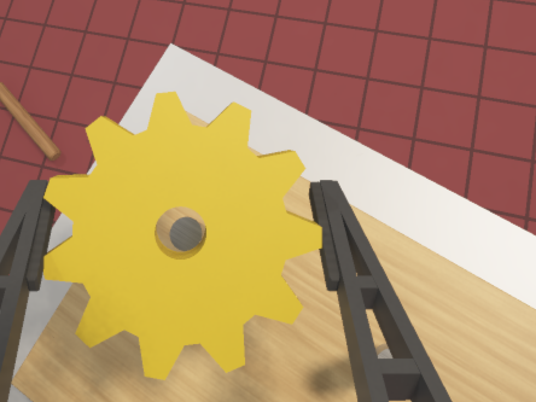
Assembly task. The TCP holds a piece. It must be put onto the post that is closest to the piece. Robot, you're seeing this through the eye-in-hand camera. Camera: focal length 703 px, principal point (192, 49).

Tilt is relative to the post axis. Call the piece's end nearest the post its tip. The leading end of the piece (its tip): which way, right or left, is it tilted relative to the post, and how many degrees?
Left, 13°

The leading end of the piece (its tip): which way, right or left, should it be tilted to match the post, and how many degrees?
Right, 13°
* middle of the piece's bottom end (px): (180, 226)
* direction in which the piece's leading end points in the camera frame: [-0.01, 0.10, 0.99]
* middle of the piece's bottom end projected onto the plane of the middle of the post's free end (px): (215, 245)
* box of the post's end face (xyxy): [169, 216, 202, 250]
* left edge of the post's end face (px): (169, 234)
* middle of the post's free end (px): (185, 233)
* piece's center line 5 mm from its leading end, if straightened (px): (174, 223)
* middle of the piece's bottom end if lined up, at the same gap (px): (144, 212)

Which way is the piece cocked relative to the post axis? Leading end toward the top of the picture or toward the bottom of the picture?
up

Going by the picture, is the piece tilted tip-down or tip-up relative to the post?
tip-up
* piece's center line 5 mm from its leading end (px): (180, 230)
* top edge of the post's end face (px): (185, 216)

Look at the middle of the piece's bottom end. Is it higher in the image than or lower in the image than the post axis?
lower

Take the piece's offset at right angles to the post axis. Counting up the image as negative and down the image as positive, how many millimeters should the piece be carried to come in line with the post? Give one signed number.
-3.1 mm
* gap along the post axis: 0.0362 m
